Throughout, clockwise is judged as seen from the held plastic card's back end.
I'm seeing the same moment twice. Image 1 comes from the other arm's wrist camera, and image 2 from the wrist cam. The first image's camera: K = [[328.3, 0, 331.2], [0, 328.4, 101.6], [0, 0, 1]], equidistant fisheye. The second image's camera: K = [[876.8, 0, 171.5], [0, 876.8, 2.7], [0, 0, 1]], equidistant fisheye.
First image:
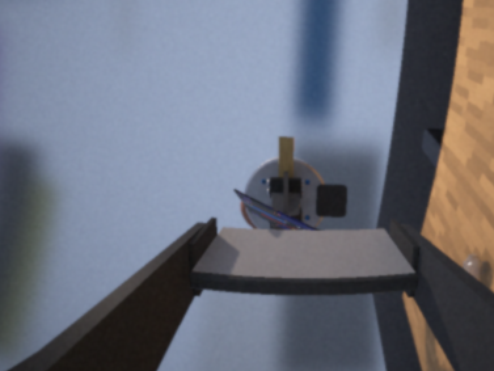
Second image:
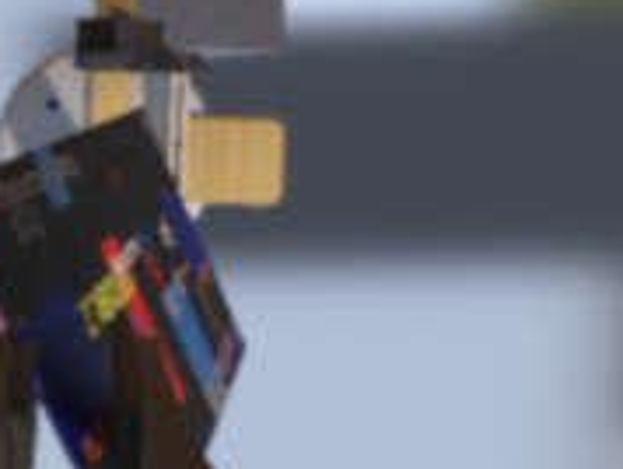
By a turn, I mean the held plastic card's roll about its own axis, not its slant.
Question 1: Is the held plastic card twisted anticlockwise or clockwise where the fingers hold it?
Anticlockwise
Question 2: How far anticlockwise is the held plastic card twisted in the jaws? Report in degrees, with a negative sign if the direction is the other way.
26
